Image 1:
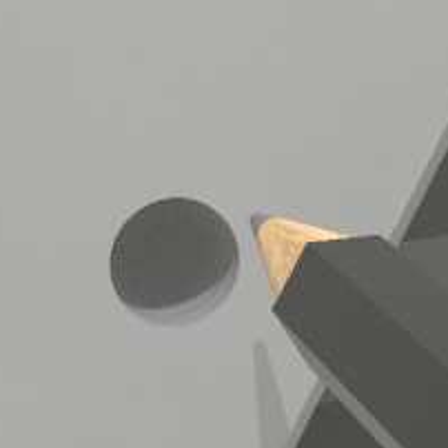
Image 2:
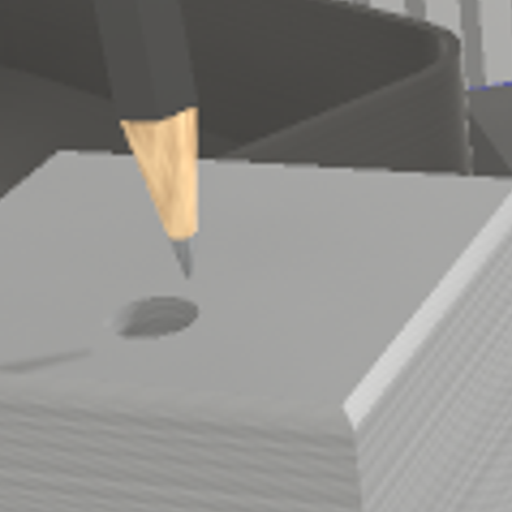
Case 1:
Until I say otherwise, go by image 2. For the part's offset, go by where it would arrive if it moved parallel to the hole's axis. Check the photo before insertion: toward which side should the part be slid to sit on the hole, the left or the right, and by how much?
The left, 4.6 mm

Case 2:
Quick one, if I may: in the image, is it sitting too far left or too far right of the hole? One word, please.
right

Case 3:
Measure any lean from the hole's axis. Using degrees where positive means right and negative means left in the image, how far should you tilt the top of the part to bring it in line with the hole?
3°

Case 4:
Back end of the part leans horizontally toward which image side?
Left

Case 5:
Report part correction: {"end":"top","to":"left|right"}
{"end":"top","to":"right"}

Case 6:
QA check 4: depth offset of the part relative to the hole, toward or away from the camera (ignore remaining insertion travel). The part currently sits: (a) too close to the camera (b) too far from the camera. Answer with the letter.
a

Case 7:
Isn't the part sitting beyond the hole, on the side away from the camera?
No
